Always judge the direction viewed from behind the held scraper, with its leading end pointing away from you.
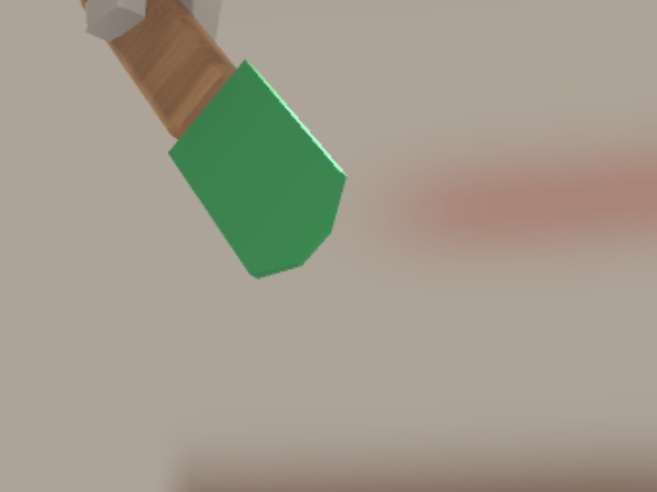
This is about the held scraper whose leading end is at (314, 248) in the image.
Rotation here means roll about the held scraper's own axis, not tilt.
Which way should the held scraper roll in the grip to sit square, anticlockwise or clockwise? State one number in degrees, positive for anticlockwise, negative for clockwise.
-11
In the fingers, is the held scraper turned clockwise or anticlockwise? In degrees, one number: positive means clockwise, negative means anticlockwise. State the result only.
-11
